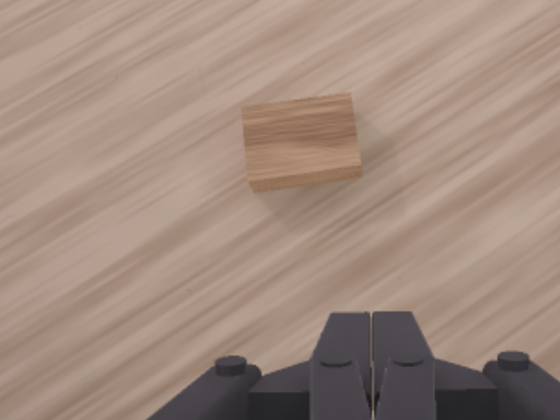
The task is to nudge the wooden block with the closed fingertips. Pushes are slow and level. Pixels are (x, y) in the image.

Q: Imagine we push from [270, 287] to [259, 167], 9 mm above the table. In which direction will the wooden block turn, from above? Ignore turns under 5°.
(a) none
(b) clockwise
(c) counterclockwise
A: b

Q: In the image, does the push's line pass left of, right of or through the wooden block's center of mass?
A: Left of it

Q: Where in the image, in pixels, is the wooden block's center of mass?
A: [302, 142]

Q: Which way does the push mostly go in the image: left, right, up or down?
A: up
